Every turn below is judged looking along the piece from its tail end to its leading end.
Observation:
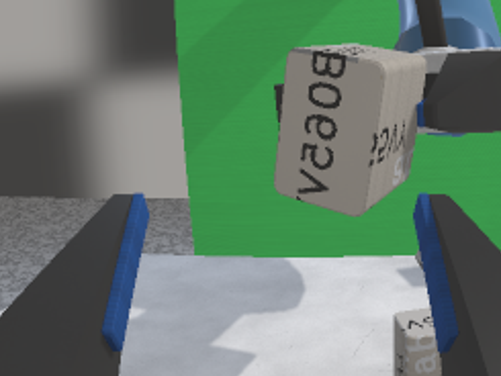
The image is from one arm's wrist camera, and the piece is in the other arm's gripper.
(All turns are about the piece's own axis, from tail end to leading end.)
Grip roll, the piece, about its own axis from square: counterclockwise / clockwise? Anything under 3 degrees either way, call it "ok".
Counterclockwise
